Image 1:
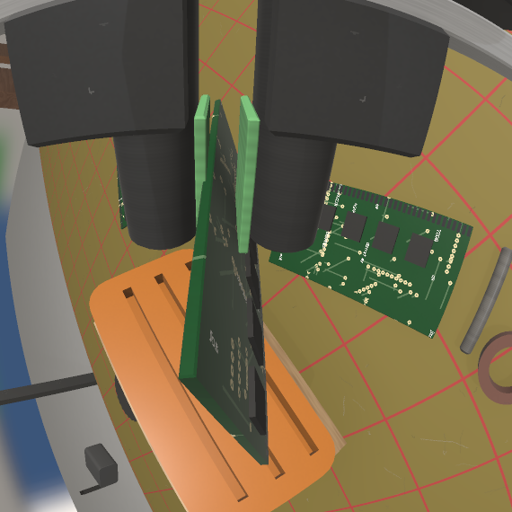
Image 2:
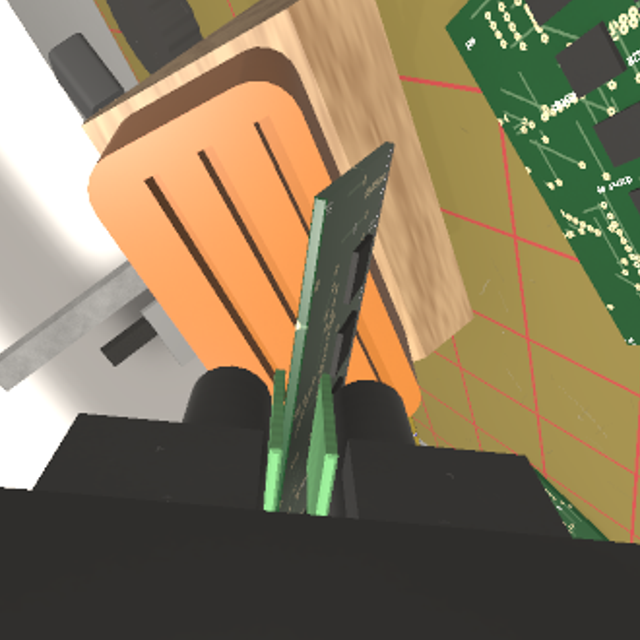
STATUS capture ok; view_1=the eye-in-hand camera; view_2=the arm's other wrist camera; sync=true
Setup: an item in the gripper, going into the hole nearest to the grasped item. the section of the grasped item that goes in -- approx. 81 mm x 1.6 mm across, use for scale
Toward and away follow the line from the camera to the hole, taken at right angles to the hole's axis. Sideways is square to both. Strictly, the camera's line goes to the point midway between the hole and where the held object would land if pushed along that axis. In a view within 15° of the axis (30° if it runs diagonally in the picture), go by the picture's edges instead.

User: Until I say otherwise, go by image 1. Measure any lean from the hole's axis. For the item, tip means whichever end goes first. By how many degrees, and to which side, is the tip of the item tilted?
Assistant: 21.3° to the right
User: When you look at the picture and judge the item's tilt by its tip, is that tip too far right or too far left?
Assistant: The tip is too far right.
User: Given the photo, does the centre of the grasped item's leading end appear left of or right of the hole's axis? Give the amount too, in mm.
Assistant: 0 mm
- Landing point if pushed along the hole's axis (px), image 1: (245, 347)
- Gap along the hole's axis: 27 mm
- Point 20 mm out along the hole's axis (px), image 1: (255, 320)
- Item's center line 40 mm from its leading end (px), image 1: (215, 170)
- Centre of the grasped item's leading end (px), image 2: (347, 352)
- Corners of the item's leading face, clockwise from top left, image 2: (383, 152), (393, 154), (322, 491), (316, 489)
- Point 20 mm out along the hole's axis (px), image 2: (346, 334)
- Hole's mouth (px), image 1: (245, 348)
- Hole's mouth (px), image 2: (340, 286)
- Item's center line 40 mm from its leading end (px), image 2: (285, 460)
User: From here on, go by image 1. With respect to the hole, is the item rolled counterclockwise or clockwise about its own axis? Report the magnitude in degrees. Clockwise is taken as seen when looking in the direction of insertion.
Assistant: Clockwise, 31.3 degrees
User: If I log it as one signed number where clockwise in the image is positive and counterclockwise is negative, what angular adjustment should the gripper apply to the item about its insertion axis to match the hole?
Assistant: -31.3°
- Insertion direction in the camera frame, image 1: [-0.05, 0.50, 0.86]
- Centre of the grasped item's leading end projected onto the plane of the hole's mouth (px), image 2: (339, 284)
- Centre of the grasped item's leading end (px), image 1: (259, 306)
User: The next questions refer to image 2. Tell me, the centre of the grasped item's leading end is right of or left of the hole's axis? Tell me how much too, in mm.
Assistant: 0 mm
